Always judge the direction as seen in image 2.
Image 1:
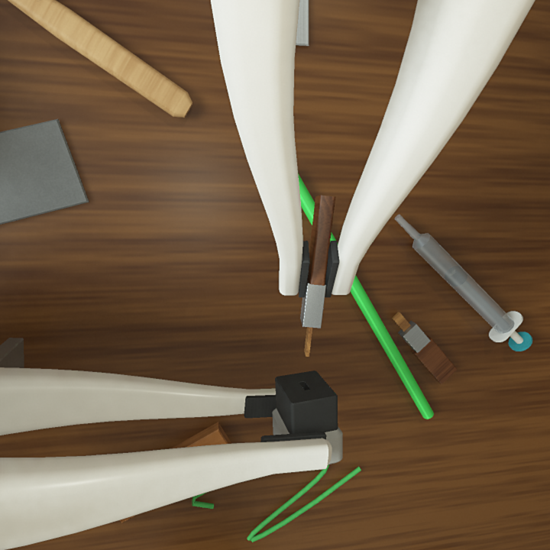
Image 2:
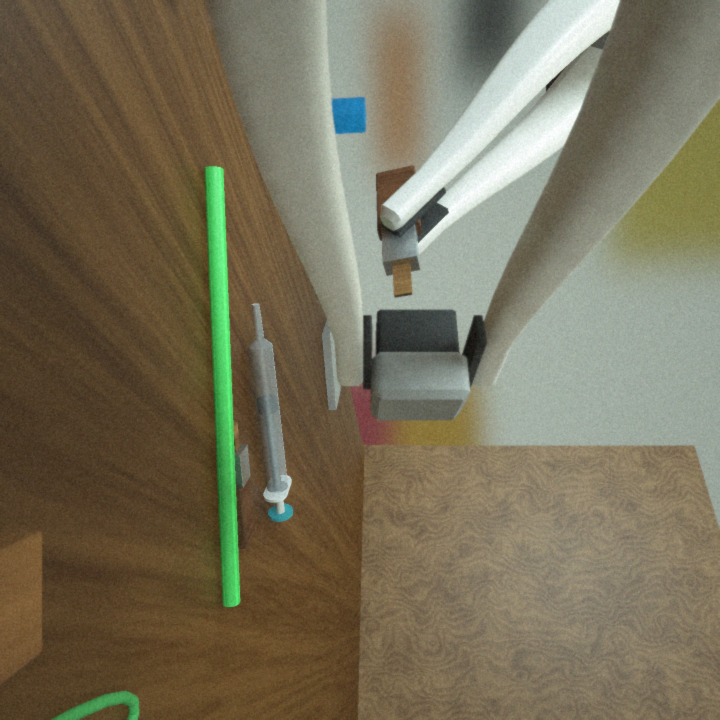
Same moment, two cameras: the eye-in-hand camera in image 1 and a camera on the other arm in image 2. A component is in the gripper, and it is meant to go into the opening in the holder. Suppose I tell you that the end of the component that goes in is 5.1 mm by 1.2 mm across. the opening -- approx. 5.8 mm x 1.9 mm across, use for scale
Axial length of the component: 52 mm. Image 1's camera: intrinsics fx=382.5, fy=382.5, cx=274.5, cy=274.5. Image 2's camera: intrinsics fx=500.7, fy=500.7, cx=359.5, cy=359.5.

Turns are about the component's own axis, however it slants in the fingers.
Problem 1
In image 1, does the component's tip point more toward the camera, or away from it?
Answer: away
